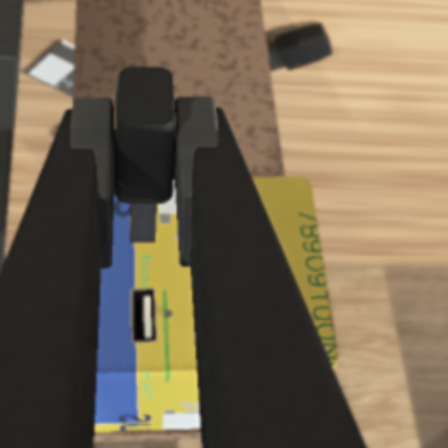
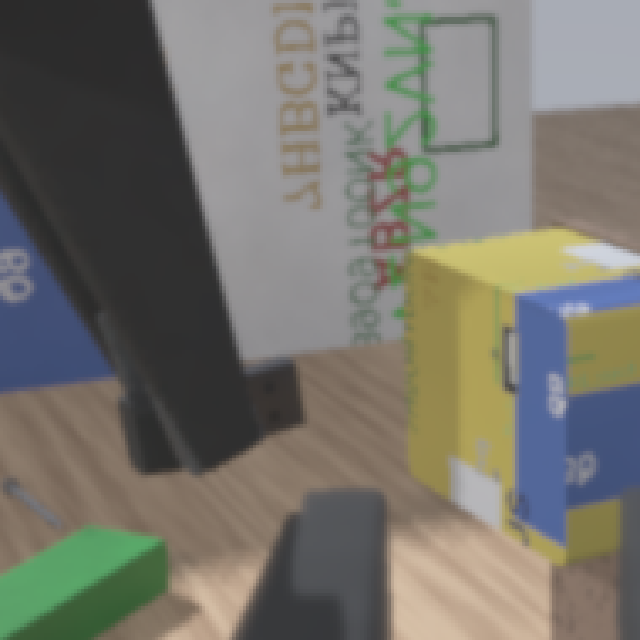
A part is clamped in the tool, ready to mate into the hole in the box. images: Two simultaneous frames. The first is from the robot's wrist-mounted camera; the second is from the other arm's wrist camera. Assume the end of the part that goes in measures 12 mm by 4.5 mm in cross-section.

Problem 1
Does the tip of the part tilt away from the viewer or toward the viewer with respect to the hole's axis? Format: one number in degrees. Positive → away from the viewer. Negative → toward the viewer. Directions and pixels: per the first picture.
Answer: -6

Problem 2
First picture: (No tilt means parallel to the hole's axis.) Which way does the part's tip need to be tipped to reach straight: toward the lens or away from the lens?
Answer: Away from the lens, by 6°.

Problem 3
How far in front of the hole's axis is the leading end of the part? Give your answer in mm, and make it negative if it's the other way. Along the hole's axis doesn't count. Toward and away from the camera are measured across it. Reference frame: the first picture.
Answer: 1.6

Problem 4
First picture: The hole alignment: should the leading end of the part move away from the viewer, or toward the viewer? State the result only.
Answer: away

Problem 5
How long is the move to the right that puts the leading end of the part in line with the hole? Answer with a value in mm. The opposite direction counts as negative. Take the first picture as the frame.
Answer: -0.1
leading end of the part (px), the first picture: [142, 216]
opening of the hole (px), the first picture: [143, 314]
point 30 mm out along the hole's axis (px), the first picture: [142, 246]
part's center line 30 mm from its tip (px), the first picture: [145, 97]
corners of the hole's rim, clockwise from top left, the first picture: [132, 289], [154, 289], [155, 341], [132, 341]
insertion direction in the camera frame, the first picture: [-0.01, 0.60, 0.80]
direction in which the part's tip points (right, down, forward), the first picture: [-0.04, 0.68, 0.73]
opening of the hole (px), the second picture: [510, 360]
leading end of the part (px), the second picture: [296, 389]
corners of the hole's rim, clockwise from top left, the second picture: [503, 325], [516, 331], [517, 395], [503, 388]
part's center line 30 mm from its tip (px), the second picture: [133, 436]
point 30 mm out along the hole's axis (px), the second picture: [367, 386]
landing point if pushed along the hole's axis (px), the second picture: [509, 352]
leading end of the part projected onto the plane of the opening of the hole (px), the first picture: [144, 321]

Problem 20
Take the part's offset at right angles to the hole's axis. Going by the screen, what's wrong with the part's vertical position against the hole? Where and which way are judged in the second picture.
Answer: It's high

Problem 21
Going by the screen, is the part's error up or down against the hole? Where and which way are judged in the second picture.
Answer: The error is up on the screen.
